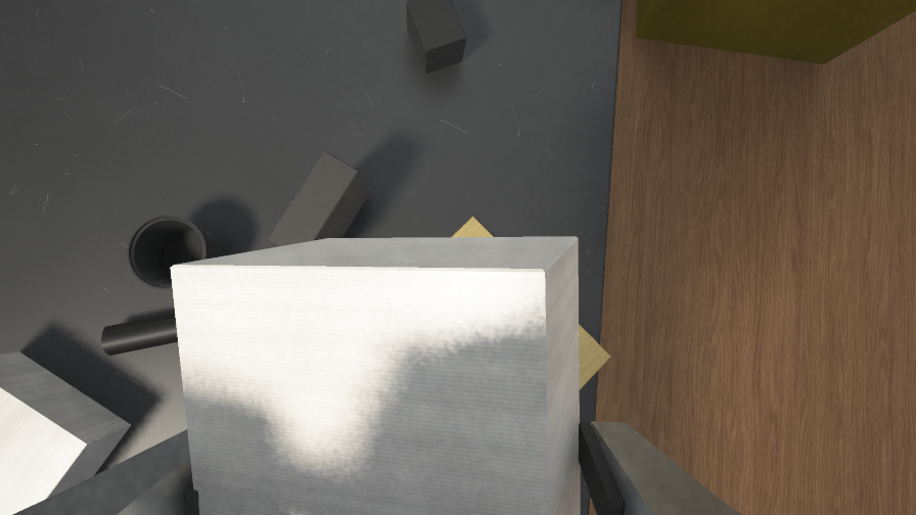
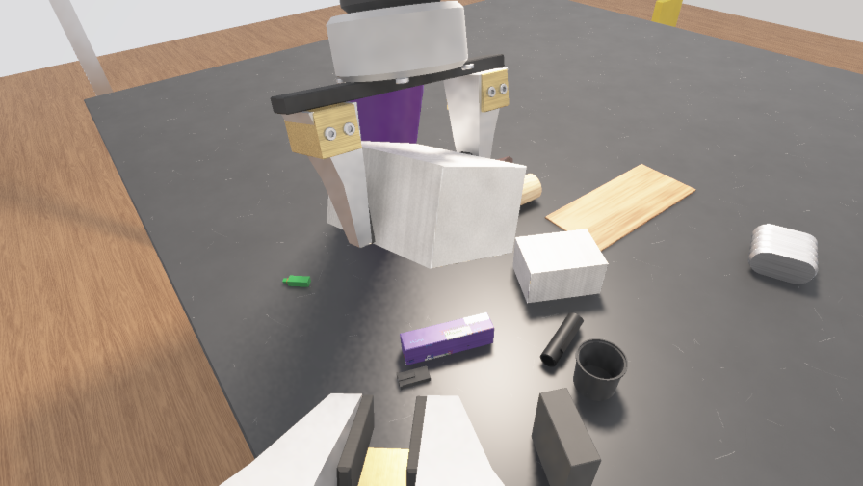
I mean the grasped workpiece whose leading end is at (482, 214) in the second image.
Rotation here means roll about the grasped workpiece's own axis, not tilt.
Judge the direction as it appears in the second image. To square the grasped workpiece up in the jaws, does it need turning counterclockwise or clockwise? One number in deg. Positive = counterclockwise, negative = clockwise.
+16
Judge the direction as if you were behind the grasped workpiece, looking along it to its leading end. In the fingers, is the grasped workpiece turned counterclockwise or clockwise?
Counterclockwise
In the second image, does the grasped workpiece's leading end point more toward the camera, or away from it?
Toward
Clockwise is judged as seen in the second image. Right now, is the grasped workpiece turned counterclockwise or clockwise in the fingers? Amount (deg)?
Clockwise, 16 deg
